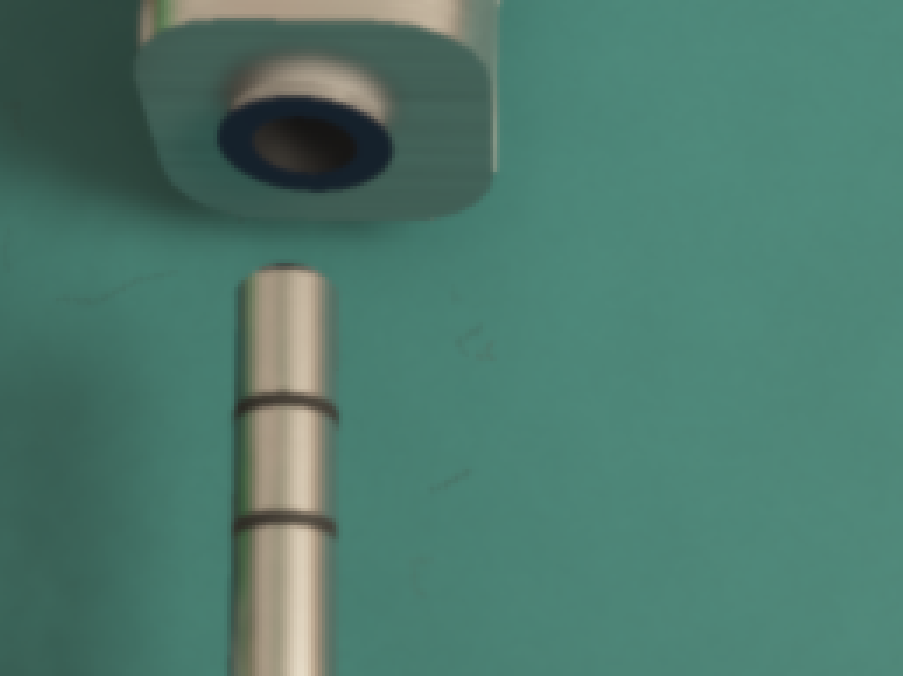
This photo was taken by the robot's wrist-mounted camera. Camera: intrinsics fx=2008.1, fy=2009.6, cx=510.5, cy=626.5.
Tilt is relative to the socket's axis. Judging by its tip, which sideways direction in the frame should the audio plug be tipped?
Right
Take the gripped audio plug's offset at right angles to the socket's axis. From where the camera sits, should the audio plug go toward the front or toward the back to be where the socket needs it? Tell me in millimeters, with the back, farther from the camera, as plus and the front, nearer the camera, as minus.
+3 mm
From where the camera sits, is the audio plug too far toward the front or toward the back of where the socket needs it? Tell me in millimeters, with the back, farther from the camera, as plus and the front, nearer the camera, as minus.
-3 mm
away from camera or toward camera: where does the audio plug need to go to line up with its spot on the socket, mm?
away from camera, 3 mm
